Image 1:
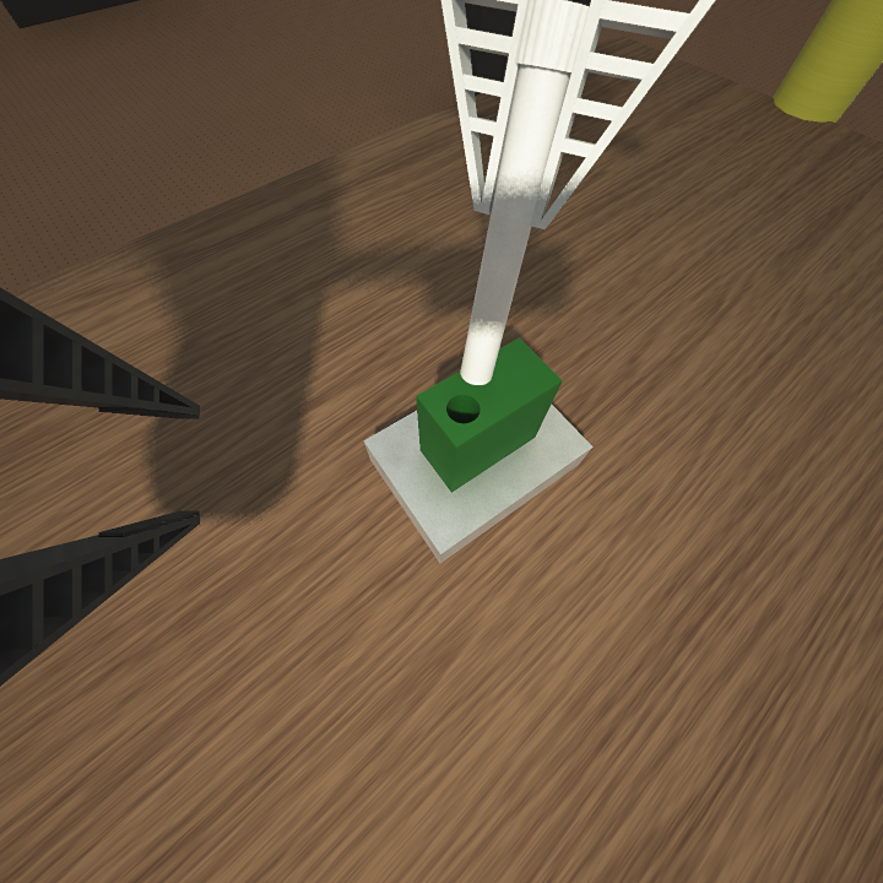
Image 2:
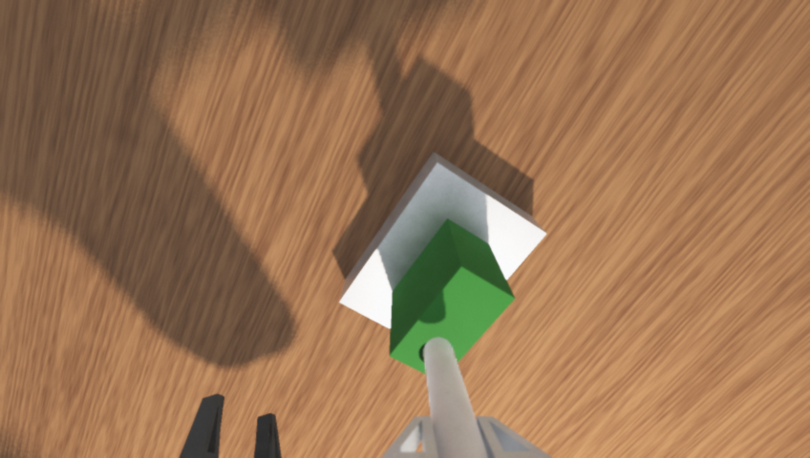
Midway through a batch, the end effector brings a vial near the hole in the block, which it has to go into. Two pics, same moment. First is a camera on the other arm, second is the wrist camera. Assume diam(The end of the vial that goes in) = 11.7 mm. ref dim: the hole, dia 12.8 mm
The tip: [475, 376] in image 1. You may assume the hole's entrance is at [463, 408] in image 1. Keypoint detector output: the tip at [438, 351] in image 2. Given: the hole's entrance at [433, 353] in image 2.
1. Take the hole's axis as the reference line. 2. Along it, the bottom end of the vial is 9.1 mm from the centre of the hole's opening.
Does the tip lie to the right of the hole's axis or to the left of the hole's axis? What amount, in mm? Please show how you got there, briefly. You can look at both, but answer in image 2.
Tip at [438, 351], hole at [433, 353]
Gap along the axis ≈ 9.1 mm
Pushed straight in, it lands at [436, 335]
Its miss has a component of 4.6 px to the right
Scale that way ≈ 2.4 px/mm
Offset = 4.6 / 2.4 = 1.9 mm
Answer: 1.9 mm right
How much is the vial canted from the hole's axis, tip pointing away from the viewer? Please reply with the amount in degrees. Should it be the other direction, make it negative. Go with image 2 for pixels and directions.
20
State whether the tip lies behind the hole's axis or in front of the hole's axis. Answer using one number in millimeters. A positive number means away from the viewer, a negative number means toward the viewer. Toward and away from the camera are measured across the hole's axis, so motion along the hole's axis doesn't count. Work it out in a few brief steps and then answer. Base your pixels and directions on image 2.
Image 2: tip at [438, 351], hole at [433, 353]
Image 1: tip at [475, 376], hole at [463, 408]
Let g be the gap along the axis, d the offset away from image 2's camera, and s the offset to the right in image 2
s ≈ 1.9 mm
In image 2 it looks -0.6 mm out along the axis: 0.67 g + 0.74 d - 0.01 s = -0.6
In image 1 it looks 12.1 mm out along the axis: 0.53 g - 0.84 d - 0.11 s = 12.1
Solving: g = 9.0 mm, d = -9.0 mm
Answer: -9.0
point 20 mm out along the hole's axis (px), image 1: [467, 377]
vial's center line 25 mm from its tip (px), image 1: [490, 312]
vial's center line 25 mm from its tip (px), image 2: [444, 379]
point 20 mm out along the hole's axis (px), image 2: [437, 390]
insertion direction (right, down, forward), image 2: [-0.01, -0.39, 0.92]
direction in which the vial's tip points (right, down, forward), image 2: [0.00, -0.04, 1.00]
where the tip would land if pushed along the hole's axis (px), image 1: [473, 390]
